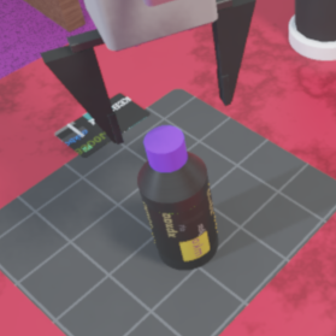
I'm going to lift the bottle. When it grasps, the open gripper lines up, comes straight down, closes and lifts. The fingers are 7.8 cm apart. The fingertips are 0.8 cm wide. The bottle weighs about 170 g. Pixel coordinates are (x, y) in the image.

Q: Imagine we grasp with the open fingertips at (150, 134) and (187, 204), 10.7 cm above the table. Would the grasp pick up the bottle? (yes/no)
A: yes
